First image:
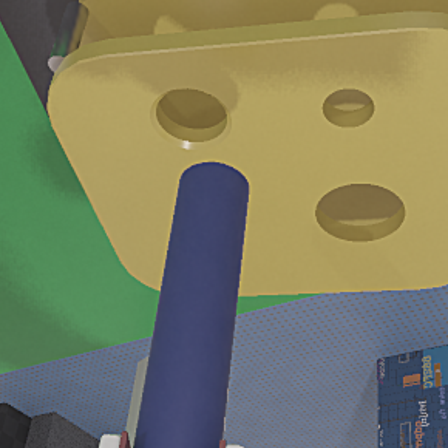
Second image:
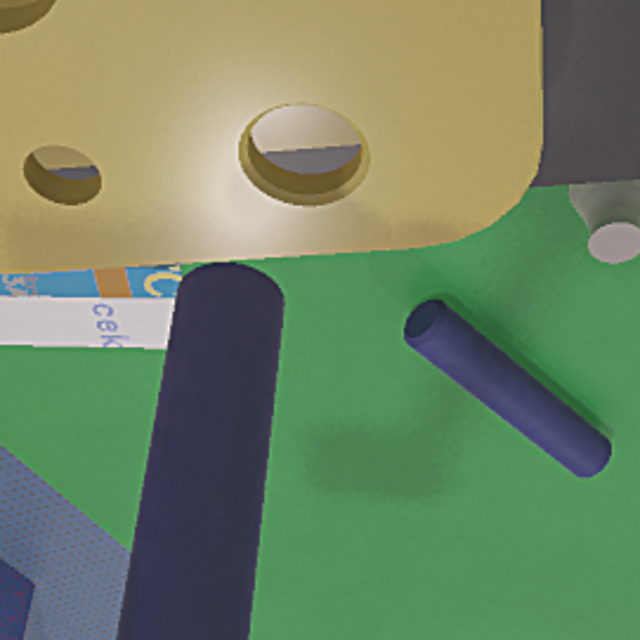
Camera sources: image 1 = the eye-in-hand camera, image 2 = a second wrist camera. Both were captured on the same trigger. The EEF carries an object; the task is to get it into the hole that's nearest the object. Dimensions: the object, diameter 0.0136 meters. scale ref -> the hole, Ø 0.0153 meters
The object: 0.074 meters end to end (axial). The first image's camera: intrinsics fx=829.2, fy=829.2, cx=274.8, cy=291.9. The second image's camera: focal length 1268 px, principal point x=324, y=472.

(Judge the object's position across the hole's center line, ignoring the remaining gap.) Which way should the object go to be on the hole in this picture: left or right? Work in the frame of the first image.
left

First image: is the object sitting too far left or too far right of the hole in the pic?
too far right

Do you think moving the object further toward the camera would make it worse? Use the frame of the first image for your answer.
Yes

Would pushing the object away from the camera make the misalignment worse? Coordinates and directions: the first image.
No
